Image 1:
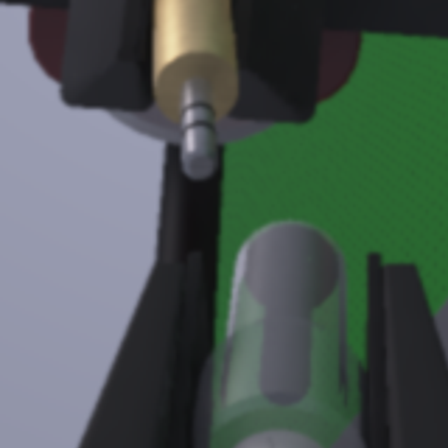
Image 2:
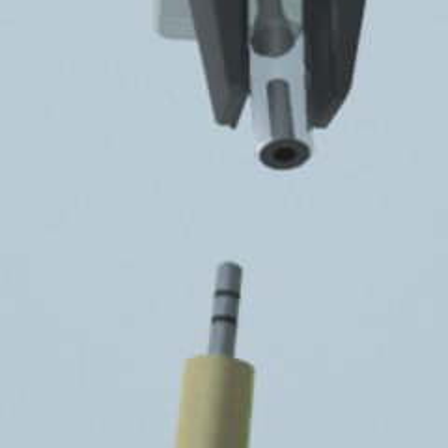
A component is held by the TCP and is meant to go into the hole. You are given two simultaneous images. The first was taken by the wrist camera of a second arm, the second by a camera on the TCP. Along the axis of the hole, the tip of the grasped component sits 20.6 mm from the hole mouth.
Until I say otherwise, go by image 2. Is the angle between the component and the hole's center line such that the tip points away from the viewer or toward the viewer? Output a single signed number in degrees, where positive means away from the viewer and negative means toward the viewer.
-5
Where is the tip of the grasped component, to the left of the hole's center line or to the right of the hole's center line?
left
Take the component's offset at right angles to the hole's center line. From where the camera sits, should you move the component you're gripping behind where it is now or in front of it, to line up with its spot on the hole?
Behind
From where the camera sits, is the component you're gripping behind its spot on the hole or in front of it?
In front
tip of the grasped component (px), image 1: (200, 166)
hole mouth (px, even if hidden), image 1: (291, 269)
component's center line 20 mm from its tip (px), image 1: (195, 60)
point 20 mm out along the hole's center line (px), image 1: (298, 151)
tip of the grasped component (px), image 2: (230, 265)
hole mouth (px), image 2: (284, 154)
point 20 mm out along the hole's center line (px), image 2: (297, 269)
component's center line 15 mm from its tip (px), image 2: (218, 375)
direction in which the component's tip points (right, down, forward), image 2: [0.10, -0.82, 0.57]
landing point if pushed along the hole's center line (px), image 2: (224, 144)
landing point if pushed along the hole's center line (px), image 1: (175, 291)
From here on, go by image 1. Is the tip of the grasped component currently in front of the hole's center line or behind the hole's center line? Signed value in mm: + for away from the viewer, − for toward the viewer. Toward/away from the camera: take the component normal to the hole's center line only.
3.1
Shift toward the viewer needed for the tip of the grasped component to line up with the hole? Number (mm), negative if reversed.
3.1
